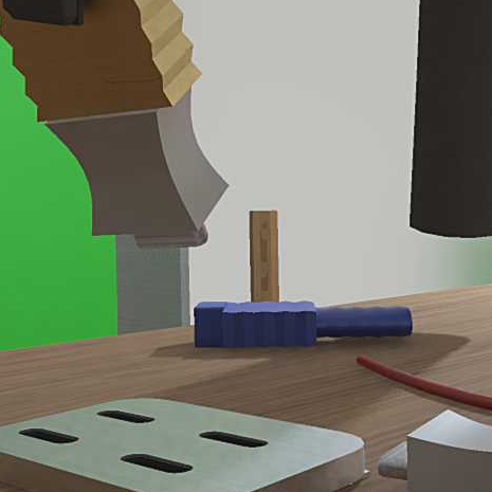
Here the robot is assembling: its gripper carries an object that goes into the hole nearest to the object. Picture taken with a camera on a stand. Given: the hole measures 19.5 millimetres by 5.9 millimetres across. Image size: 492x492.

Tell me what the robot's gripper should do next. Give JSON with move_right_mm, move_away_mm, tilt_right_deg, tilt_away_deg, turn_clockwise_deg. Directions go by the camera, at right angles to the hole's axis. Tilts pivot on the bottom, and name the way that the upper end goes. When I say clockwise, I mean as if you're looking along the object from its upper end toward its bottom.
{"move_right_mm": -4.9, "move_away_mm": 2.6, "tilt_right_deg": 17, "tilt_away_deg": 27, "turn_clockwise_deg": 17}
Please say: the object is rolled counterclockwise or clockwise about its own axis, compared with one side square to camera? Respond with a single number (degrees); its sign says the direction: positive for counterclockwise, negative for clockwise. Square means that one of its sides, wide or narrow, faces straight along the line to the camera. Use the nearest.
-34
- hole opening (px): (155, 463)
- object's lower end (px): (172, 242)
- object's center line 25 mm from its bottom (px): (135, 142)
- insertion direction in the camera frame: [0.02, 1.00, 0.03]
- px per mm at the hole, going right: 4.5
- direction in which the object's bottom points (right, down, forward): [0.26, 0.83, 0.49]
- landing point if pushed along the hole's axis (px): (177, 465)
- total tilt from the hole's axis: 32°
